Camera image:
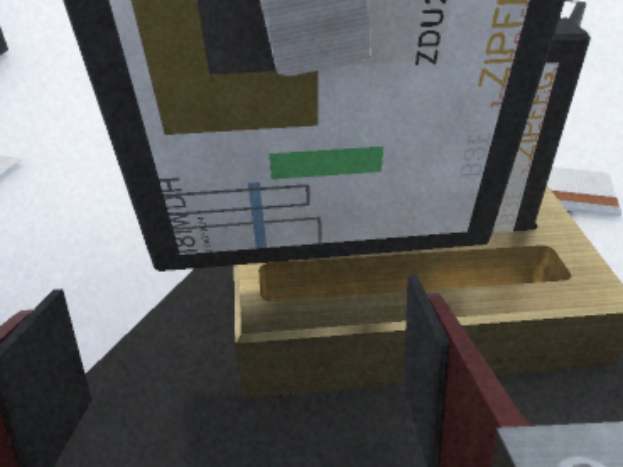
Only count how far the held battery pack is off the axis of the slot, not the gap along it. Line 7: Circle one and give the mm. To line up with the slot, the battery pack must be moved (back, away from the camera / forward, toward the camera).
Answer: Back, away from the camera, 5.2 mm
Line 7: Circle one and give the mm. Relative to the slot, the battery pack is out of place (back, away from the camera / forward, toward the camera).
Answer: Forward, toward the camera, 5.2 mm
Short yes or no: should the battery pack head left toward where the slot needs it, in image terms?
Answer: No
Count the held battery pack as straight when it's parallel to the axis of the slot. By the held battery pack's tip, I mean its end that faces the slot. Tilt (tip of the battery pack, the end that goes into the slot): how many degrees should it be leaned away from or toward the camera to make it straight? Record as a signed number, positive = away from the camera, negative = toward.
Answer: -9°
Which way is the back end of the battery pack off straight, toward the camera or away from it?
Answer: Toward the camera, by 9°.
